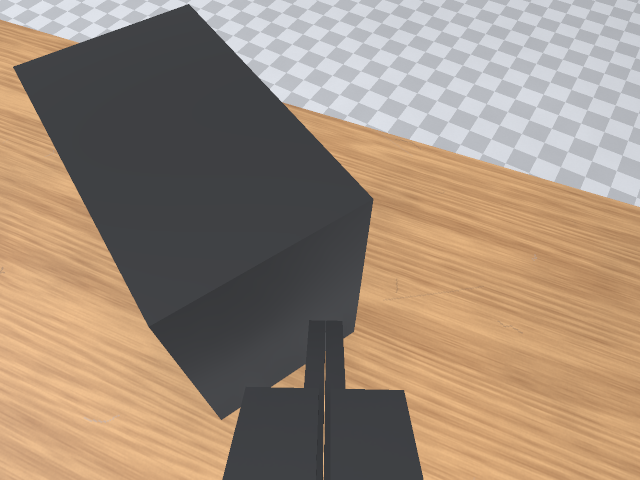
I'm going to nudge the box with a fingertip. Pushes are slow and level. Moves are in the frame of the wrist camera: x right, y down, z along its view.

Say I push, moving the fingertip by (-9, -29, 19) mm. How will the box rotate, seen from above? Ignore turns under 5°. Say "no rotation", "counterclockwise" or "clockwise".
counterclockwise

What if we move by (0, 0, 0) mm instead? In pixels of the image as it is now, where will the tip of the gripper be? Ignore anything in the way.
(326, 358)
